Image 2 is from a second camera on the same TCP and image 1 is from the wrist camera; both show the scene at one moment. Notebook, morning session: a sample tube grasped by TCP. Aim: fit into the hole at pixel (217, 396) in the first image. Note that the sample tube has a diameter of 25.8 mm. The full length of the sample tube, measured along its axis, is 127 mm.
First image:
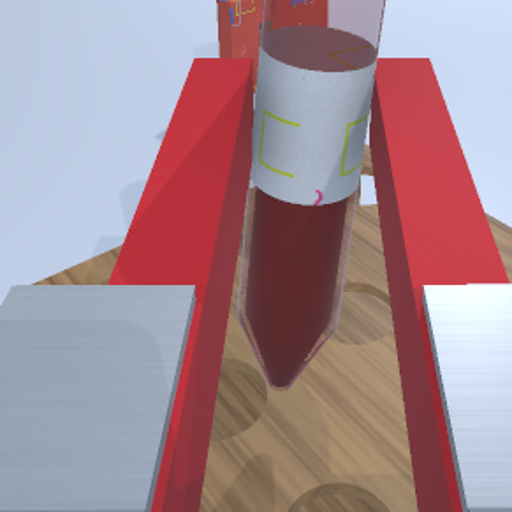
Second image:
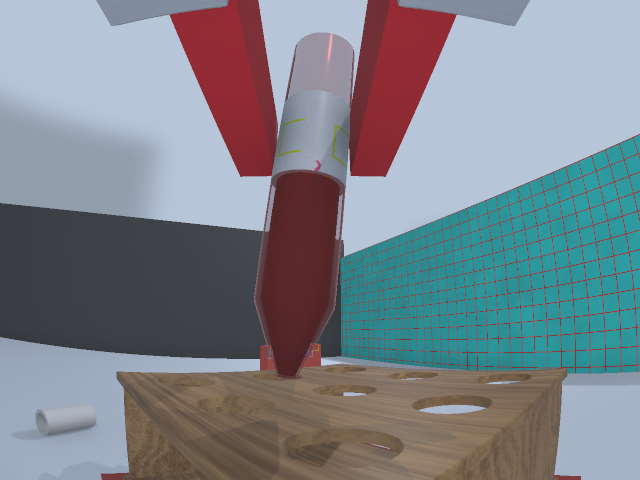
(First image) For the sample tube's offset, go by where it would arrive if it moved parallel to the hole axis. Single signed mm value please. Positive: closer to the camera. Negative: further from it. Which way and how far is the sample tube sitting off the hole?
7.4
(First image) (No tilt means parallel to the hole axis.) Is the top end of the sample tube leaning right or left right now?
Right
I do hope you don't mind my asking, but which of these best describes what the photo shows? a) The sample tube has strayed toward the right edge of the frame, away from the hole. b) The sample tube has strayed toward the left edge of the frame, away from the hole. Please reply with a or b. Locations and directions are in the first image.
a
